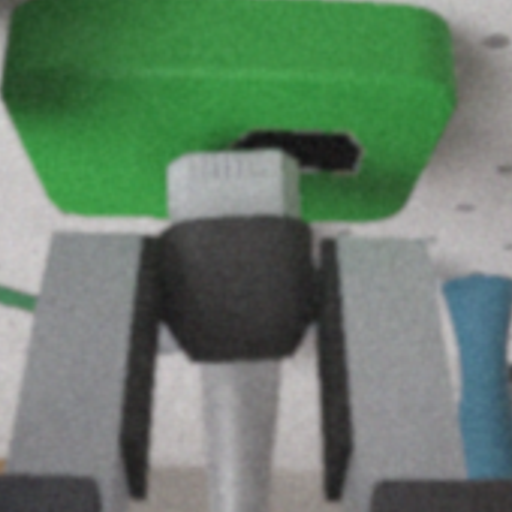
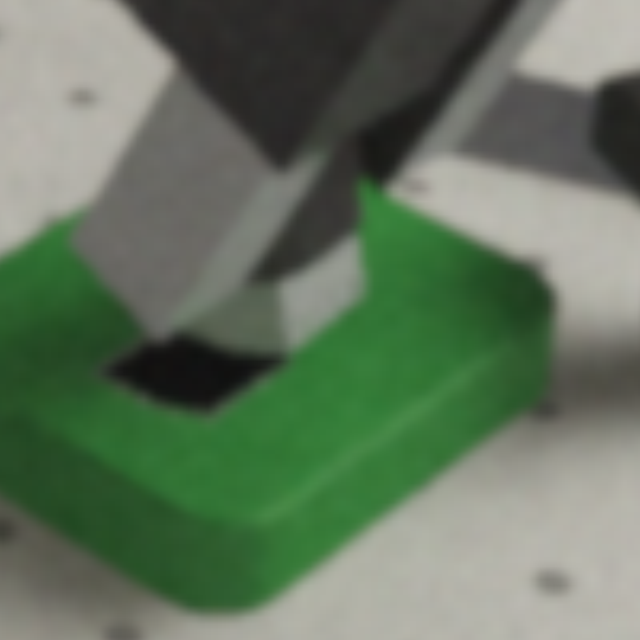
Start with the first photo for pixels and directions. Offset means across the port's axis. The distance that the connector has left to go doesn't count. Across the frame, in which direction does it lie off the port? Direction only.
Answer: left
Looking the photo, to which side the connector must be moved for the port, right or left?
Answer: Right
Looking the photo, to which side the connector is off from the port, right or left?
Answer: Left
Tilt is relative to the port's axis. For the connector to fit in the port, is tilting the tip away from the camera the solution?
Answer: Yes
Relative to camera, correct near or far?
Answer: Far
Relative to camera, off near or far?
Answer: Near
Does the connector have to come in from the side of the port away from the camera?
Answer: No
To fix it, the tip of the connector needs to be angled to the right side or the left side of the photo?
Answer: It needs to be angled to the right side.
